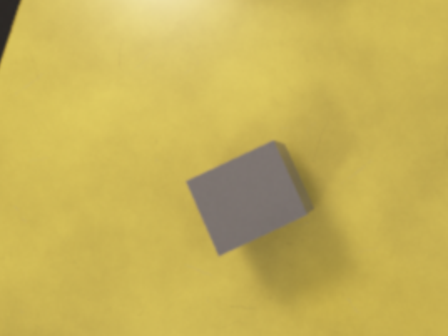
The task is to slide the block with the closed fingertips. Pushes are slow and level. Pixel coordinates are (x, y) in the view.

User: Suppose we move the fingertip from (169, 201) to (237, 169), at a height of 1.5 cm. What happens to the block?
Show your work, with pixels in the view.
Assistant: In the view, it goes mostly right.
The center of mass is at (254, 195).
The push's line passes above the center of mass.
Pushing right, above the center of mass, turns it clockwise.
Answer: It slides, and turns clockwise by about 30° (seen from above).
